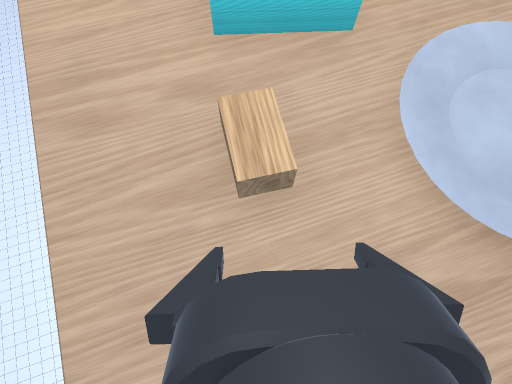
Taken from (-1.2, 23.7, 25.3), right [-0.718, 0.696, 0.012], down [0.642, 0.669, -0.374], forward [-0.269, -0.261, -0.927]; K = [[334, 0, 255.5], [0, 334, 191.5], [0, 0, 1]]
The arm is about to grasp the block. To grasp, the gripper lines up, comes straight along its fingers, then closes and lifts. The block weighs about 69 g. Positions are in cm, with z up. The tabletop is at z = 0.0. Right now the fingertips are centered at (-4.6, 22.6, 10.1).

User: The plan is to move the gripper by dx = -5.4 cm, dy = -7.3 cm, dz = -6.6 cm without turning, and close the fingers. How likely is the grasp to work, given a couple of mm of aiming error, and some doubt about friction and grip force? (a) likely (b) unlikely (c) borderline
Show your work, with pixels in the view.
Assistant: Open fingertips: (218, 150) and (300, 148)
Their height above the table: 3.6 cm
Way in: clear.
The fingers overlap it by 0.2 cm from their tips.
Width at the pads: 4.5 cm
Once gripped, the pads press on it about 15° from head-on.
Weight: about 69 g
Center of mass: (255, 143)
The pads can hold that.
Answer: a

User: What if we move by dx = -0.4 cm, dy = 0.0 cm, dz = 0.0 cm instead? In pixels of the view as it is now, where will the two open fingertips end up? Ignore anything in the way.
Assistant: (230, 247) and (360, 243)
